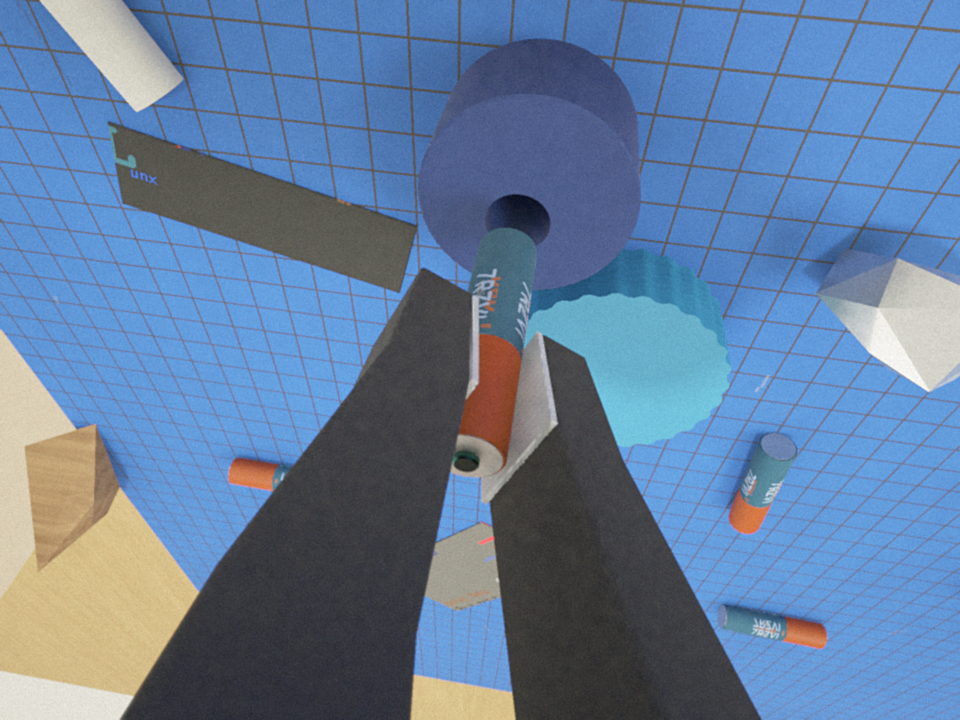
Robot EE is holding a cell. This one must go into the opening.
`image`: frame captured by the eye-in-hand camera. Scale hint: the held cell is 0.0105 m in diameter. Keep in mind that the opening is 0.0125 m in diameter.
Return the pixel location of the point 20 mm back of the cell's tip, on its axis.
(492, 329)

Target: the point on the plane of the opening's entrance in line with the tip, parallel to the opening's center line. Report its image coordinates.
(513, 221)

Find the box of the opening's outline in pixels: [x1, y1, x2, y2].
[485, 194, 550, 250]

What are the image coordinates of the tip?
(507, 251)

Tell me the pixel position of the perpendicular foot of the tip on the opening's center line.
(511, 253)

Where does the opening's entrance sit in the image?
(517, 223)

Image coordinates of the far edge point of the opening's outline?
(512, 249)

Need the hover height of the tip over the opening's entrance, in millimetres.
9.4 mm

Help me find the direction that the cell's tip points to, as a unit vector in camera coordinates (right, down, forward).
[0.15, -0.73, 0.67]

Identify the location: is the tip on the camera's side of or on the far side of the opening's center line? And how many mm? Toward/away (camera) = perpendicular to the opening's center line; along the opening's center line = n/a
camera's side, 0.3 mm
